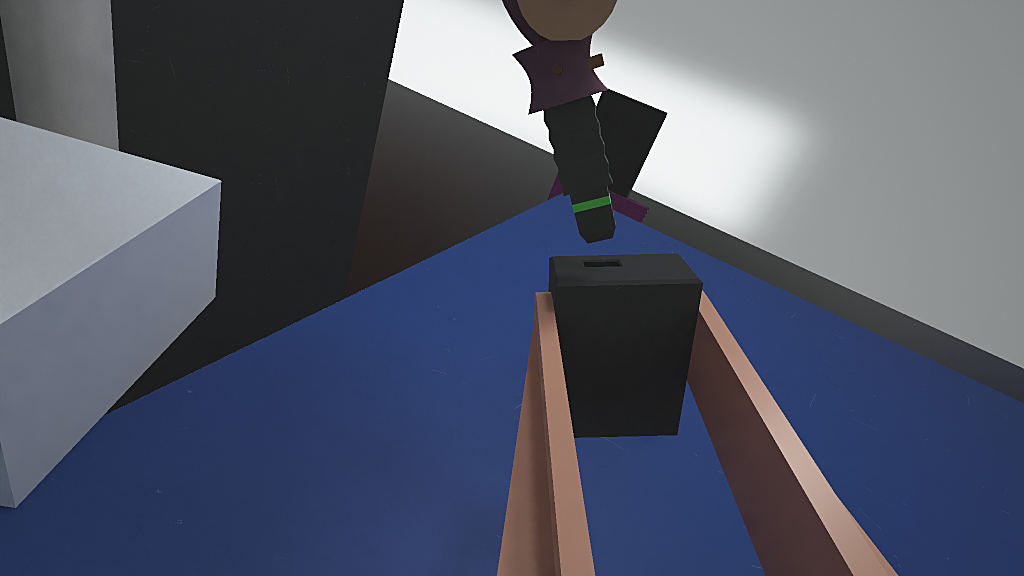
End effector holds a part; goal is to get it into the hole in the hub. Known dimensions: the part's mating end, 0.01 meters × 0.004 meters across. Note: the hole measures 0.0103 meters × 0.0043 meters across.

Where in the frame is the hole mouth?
[601, 263]
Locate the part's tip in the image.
[600, 239]
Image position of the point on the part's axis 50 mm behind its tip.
[554, 49]
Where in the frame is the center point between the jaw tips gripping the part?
[560, 33]
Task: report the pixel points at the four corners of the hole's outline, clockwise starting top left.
[583, 260], [617, 259], [620, 265], [585, 266]
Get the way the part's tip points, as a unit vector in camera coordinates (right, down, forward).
[0.28, 0.91, 0.30]
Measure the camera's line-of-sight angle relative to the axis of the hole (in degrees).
66.8 degrees
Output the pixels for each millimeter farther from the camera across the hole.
1.3
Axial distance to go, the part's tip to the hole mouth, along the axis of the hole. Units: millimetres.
9.3 mm
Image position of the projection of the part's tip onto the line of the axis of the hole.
[603, 233]
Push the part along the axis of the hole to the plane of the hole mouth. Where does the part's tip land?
[598, 269]
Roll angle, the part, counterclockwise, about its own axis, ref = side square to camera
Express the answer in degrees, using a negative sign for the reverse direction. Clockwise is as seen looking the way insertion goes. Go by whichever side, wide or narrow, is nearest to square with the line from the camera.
-5.8
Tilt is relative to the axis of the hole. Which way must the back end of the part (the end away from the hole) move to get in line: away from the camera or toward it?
Toward it
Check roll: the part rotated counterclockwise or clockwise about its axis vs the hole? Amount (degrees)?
Clockwise, 11.9 degrees
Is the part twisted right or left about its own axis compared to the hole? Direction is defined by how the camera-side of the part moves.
Left
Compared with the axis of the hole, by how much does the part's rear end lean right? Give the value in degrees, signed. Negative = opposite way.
-16.5
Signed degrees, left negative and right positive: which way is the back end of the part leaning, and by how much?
-16.5°
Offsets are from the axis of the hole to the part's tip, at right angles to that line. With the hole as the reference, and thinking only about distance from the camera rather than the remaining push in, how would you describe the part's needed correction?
Further from the camera
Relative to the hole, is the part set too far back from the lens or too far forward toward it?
Too far forward toward the lens, 5.1 mm.
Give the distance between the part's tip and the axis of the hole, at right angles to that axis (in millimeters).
5.2 mm
